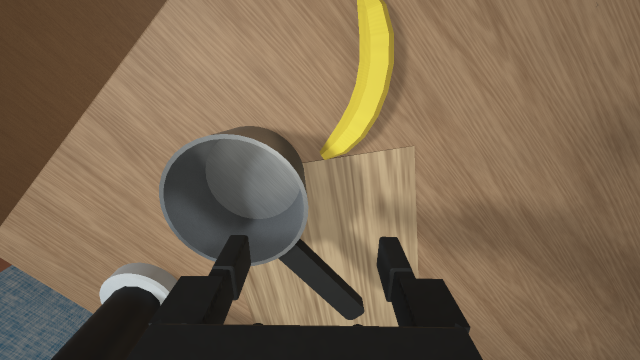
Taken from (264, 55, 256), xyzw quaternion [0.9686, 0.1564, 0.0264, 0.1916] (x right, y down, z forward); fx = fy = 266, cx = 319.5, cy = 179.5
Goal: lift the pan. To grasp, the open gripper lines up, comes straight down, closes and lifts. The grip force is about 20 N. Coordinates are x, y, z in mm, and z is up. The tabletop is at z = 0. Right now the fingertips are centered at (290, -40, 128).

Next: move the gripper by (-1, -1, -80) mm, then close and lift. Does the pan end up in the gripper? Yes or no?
Yes

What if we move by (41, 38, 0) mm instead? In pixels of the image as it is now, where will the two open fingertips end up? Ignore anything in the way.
(336, 216) and (473, 217)

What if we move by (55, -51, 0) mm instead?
(312, 329) and (422, 331)

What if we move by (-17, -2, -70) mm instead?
(251, 193) and (341, 194)
